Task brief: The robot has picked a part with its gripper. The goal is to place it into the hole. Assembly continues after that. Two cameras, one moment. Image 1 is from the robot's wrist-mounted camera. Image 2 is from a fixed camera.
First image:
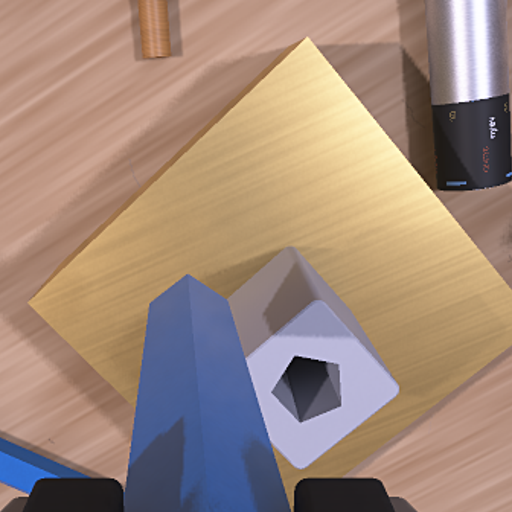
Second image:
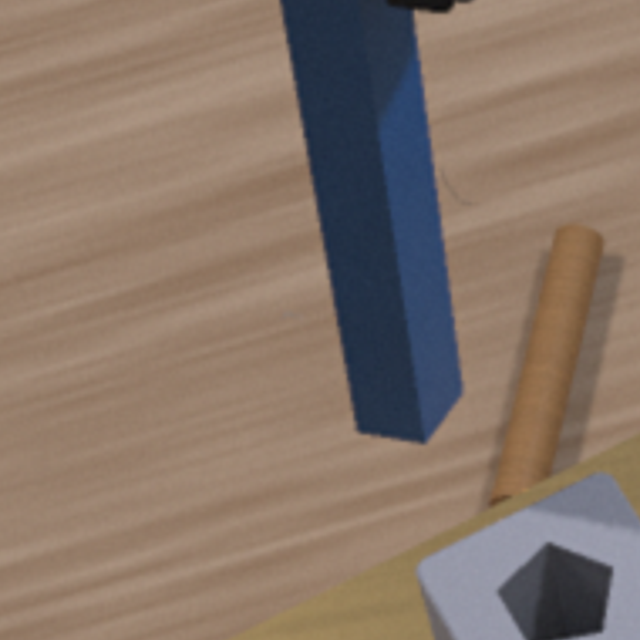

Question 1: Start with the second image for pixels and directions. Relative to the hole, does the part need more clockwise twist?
No.
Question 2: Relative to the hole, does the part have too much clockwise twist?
Yes.
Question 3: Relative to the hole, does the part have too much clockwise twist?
Yes.
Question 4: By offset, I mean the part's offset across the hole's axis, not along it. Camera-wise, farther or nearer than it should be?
Farther
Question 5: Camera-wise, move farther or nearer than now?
Nearer
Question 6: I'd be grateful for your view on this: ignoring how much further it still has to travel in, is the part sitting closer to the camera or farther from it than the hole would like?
farther
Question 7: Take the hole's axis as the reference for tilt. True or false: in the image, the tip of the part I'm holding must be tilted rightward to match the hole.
True
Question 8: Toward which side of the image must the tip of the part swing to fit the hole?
Right
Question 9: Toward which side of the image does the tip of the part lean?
Left
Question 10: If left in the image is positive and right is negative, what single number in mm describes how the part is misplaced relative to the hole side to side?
+12.6 mm
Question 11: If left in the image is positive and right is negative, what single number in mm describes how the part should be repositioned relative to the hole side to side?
-12.6 mm
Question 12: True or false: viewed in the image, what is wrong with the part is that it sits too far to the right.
False
